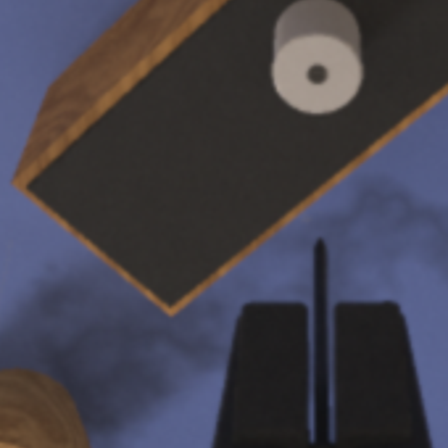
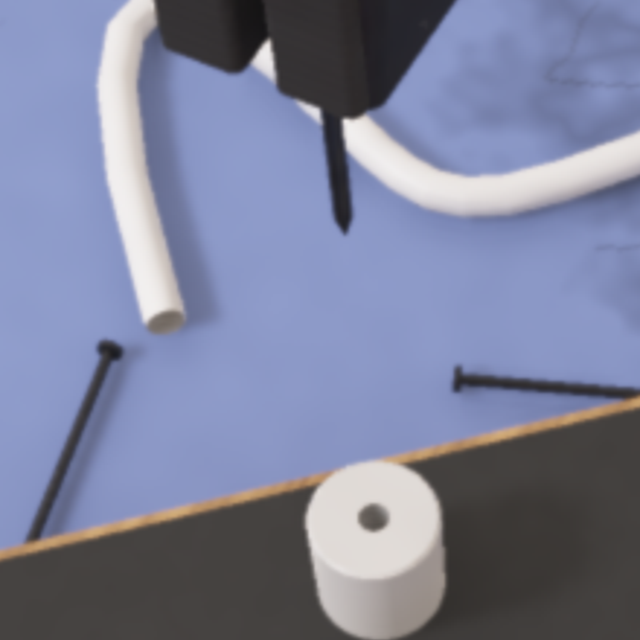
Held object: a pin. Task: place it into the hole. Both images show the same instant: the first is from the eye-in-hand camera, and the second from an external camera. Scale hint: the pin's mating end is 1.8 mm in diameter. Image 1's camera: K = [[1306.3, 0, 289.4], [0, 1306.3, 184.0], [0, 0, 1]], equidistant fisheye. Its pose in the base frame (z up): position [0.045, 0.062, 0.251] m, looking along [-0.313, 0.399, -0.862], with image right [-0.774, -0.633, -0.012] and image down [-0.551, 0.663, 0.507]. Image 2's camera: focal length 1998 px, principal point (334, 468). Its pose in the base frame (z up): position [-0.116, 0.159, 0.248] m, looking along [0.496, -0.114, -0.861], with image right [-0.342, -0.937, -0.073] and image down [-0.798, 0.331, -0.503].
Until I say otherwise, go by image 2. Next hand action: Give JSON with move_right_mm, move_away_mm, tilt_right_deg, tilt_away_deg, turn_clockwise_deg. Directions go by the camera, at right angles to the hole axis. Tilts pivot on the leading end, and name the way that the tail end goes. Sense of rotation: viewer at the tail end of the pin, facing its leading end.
{"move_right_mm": -0.4, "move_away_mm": -0.5, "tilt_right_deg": 0, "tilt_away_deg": 0, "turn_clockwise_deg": 0}
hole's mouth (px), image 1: (317, 74)
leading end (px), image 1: (320, 237)
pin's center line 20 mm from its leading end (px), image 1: (321, 330)
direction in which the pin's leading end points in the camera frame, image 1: [0.01, -0.51, 0.86]
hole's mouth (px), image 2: (373, 517)
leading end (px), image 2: (345, 234)
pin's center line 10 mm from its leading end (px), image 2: (336, 161)
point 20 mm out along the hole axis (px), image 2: (362, 420)
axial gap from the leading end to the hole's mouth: 49.9 mm
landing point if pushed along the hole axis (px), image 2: (376, 512)
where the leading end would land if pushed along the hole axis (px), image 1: (317, 70)
